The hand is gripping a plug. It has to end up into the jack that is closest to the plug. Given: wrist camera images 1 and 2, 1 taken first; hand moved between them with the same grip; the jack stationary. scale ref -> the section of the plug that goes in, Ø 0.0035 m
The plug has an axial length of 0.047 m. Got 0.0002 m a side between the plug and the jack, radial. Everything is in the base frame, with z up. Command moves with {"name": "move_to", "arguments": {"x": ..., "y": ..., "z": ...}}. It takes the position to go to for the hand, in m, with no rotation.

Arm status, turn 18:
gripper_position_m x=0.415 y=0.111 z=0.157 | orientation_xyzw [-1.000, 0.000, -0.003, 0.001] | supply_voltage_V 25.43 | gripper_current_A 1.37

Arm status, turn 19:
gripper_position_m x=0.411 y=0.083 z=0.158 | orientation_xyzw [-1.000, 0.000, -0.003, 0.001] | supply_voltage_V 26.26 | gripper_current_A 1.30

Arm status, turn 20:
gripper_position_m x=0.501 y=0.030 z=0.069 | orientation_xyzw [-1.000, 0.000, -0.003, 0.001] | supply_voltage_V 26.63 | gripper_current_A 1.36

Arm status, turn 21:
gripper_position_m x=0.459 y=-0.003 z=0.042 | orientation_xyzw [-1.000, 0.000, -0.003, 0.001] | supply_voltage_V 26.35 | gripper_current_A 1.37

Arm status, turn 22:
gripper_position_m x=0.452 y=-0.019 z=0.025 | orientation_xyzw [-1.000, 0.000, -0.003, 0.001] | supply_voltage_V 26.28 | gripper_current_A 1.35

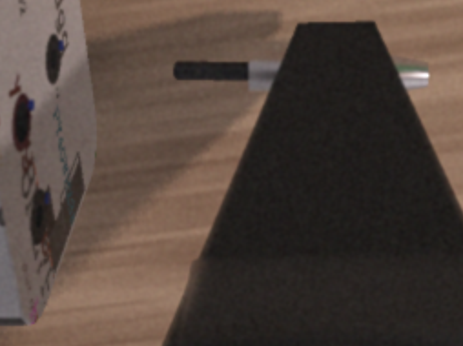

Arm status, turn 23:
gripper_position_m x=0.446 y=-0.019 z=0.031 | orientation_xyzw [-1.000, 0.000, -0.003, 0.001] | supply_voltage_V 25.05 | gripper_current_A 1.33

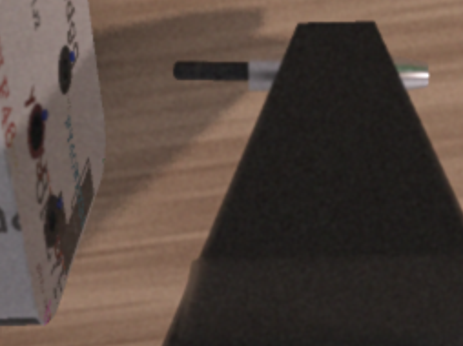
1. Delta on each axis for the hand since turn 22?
x=-0.006 y=0.000 z=0.006
